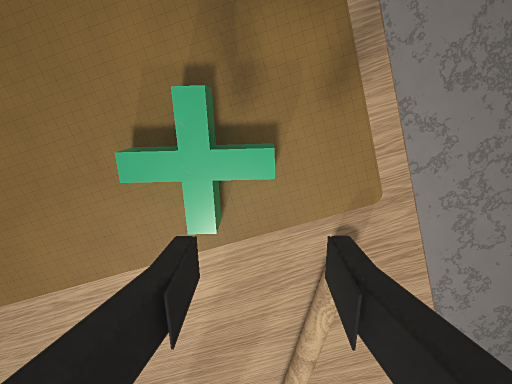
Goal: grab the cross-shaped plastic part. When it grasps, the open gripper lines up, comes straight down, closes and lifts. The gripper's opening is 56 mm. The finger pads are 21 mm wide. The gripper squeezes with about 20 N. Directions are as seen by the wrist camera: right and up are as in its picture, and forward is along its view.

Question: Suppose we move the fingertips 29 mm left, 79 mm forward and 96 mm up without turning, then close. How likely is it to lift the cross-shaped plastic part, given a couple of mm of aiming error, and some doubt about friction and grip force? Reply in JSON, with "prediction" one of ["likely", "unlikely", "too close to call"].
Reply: {"prediction": "unlikely"}

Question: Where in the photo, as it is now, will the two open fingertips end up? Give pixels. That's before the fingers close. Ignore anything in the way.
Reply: (181, 101) and (258, 100)

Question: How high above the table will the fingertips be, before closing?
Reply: 16 mm

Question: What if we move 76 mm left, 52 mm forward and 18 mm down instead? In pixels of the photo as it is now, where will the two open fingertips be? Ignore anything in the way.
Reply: (96, 265) and (184, 265)

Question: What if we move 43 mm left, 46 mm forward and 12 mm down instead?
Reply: (144, 258) and (235, 258)
